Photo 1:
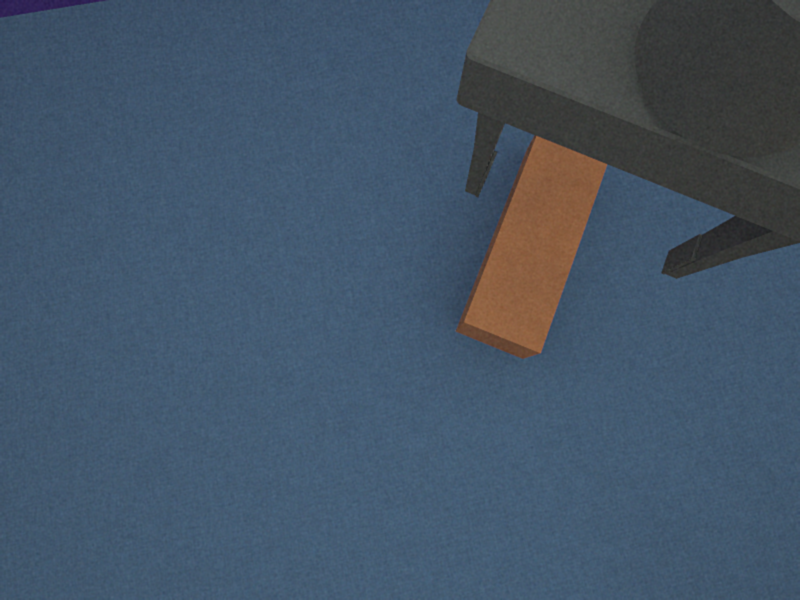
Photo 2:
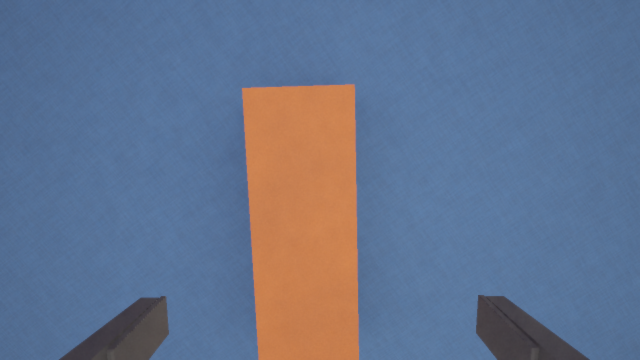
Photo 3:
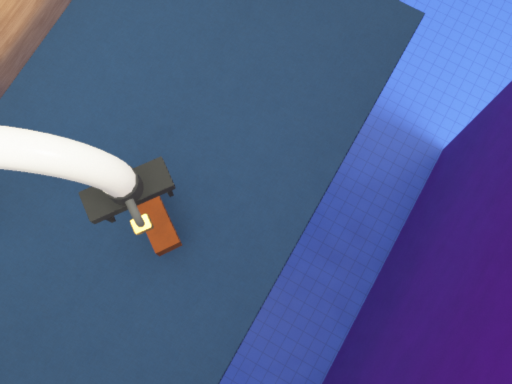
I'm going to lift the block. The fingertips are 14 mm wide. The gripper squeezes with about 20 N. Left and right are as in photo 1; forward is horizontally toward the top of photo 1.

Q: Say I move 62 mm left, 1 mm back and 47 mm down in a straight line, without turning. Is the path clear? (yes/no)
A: no
